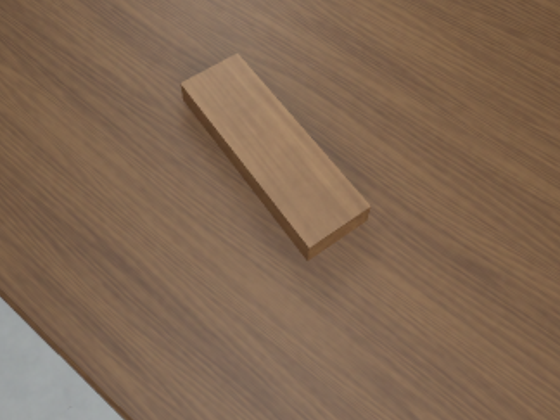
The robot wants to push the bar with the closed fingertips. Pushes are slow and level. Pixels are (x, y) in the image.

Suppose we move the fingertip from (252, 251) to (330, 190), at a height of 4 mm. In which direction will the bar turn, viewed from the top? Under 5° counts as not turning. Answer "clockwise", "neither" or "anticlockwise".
anticlockwise
